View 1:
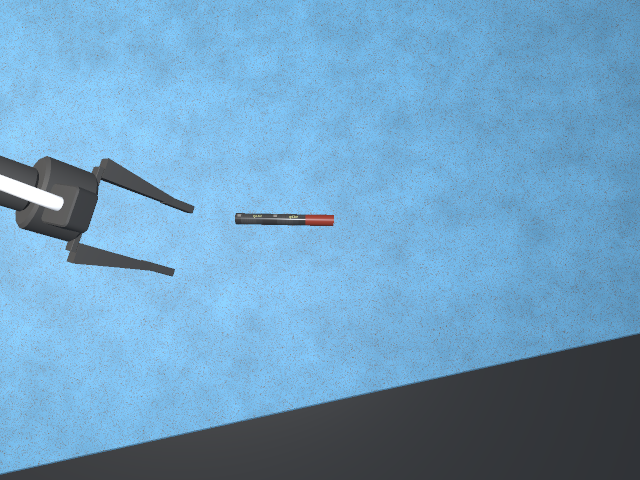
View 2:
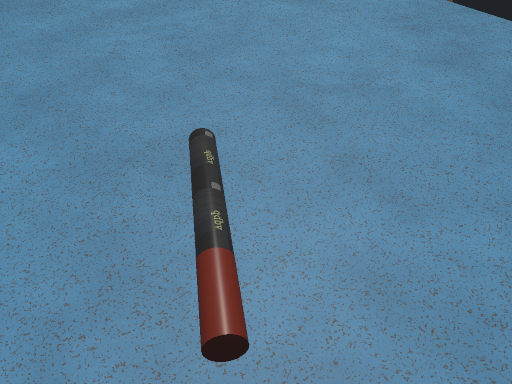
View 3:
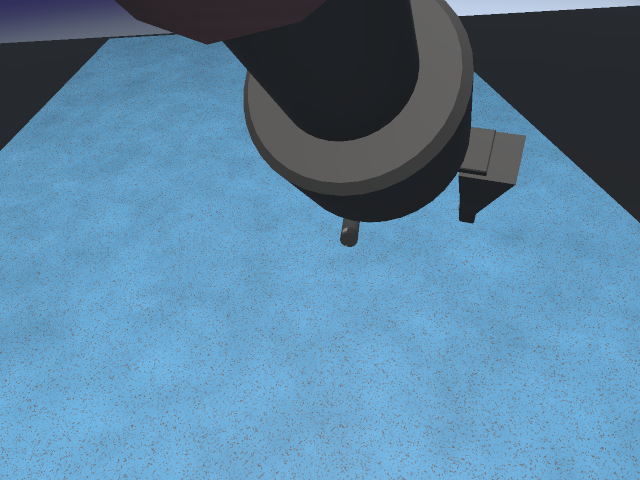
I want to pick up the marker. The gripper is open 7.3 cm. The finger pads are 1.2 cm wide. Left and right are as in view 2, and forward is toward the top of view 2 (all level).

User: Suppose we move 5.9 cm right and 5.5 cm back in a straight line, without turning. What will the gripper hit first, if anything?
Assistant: Nothing
